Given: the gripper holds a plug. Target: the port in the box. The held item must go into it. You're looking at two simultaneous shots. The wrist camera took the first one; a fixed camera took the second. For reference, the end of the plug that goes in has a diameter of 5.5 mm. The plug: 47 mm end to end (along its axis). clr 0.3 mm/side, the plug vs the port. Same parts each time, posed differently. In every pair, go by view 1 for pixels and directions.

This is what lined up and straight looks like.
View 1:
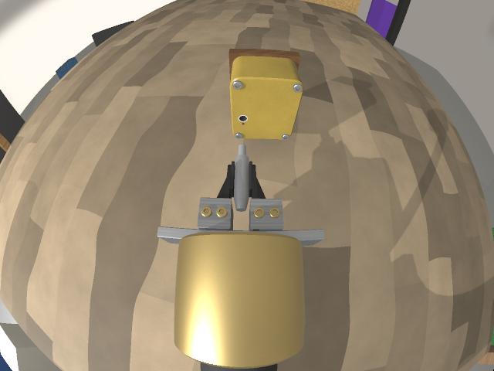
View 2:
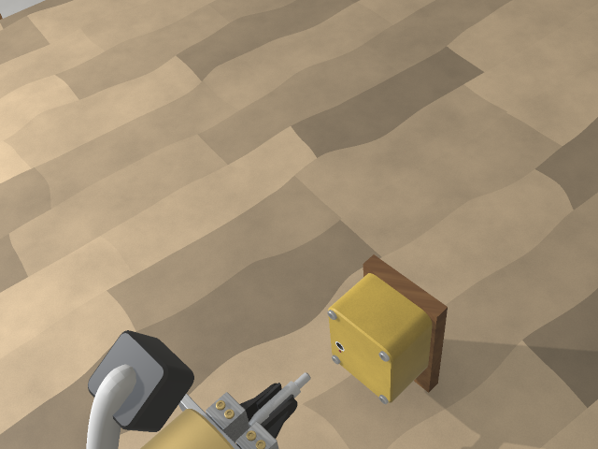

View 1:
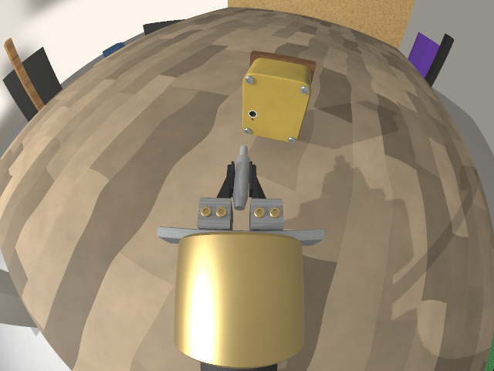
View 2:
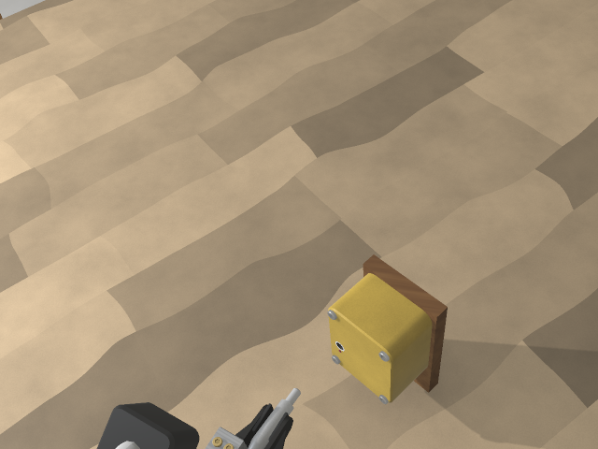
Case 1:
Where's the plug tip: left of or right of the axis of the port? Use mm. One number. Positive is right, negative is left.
3

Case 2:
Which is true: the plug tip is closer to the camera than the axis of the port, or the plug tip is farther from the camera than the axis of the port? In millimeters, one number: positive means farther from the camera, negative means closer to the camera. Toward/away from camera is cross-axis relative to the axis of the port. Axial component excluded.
-1

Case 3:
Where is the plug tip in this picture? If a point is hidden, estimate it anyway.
(244, 147)

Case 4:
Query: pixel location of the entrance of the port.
(252, 114)

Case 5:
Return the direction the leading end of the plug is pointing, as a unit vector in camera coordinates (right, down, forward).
[0.05, -0.83, 0.55]
